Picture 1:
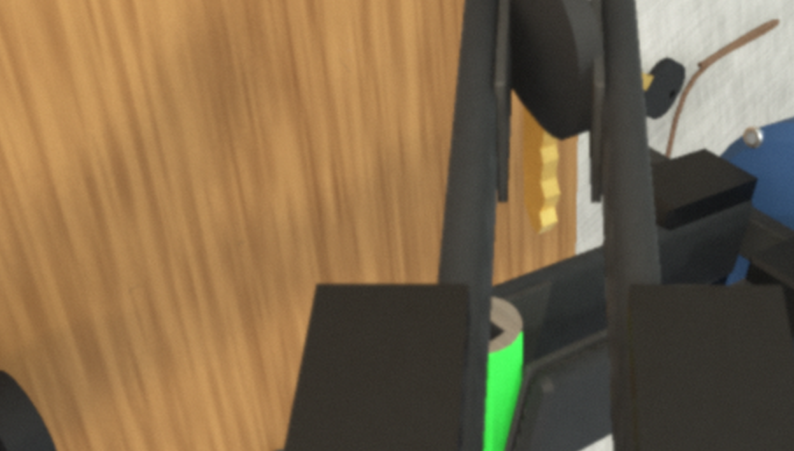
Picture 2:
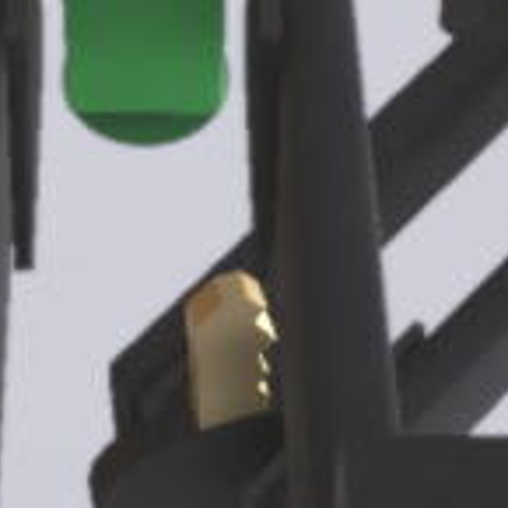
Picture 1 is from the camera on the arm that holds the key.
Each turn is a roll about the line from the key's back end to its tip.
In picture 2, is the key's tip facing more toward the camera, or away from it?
Toward

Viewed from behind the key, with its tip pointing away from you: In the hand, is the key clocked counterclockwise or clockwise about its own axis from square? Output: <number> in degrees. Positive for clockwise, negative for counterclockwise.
-29

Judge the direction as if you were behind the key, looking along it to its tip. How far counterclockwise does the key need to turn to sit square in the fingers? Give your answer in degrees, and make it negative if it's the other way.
-29

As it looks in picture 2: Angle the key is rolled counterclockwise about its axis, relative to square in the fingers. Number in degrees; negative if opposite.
-29
